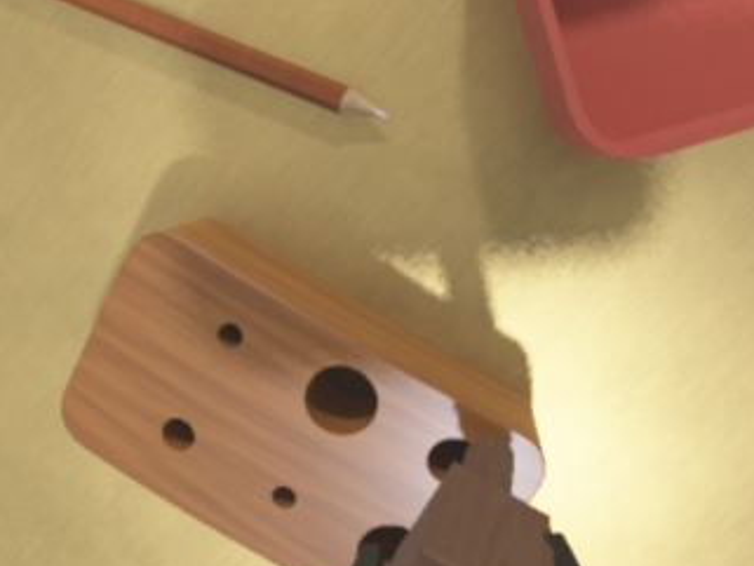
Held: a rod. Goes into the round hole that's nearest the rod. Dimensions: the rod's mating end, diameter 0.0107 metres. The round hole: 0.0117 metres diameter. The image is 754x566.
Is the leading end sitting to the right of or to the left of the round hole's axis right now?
Right

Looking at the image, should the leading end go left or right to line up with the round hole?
Left

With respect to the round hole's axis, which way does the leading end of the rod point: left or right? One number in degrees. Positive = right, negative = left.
+5

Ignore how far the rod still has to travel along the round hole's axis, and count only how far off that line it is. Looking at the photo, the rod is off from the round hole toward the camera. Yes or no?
Yes

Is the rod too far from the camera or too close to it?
Too close to the camera, by 2.4 mm.

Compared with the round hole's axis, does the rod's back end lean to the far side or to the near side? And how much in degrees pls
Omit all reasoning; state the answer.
Near side, 9°
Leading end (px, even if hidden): [490, 458]
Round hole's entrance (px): [453, 461]
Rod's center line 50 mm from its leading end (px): [473, 535]
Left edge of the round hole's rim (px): [426, 462]
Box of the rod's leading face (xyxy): [472, 441, 508, 474]
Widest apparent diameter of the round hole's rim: 53 px
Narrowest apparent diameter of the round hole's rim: 47 px
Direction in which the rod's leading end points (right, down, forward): [0.11, 0.12, 0.99]
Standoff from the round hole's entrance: 0.0040 m
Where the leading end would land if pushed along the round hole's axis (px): [489, 451]
